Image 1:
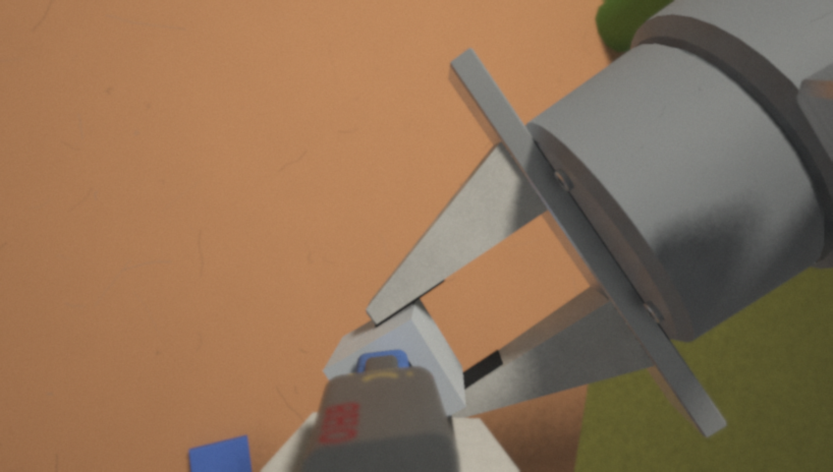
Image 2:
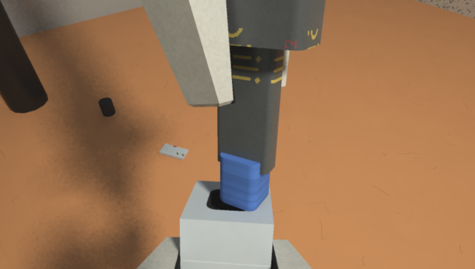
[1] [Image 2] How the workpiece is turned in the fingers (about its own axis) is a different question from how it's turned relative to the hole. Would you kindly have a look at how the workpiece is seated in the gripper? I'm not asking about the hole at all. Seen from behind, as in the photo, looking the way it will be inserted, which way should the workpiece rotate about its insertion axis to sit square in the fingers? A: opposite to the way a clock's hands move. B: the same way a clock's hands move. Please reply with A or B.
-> B
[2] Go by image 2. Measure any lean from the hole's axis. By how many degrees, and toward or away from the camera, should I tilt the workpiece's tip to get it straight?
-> 8 degrees, toward the camera.
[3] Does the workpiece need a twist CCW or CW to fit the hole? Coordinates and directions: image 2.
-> It needs a 26° twist CCW.
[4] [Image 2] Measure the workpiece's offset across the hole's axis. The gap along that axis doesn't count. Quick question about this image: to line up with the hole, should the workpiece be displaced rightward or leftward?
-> It should be displaced leftward.
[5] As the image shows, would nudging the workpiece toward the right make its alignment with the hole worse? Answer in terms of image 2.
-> Yes
